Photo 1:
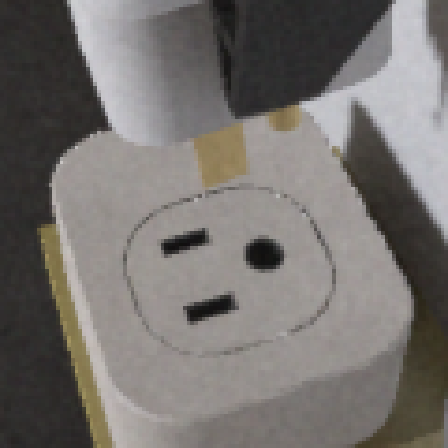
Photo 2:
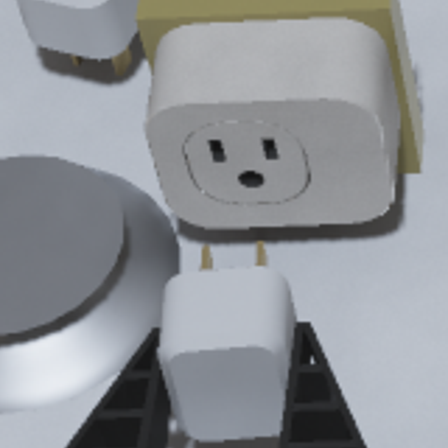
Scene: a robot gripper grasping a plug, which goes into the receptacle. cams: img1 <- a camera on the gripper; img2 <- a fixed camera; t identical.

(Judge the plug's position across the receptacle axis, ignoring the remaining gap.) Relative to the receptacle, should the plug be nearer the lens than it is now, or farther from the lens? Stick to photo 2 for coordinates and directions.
Nearer
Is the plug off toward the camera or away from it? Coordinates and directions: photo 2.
away
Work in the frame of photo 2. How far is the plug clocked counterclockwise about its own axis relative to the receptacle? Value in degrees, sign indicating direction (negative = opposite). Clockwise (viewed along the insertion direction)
0
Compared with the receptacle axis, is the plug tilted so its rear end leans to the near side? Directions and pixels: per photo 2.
yes
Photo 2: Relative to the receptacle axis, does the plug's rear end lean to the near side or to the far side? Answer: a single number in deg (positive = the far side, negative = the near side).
-6
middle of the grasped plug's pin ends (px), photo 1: (245, 134)
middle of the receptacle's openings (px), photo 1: (229, 264)
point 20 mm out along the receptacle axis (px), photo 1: (228, 183)
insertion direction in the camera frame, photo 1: [0.01, 0.73, 0.69]
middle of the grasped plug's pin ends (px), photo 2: (238, 266)
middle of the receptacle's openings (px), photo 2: (247, 163)
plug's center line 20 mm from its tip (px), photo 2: (234, 329)
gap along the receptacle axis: 29.2 mm
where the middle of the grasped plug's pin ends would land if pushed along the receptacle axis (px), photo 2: (250, 170)
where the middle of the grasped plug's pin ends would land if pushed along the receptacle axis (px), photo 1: (244, 258)
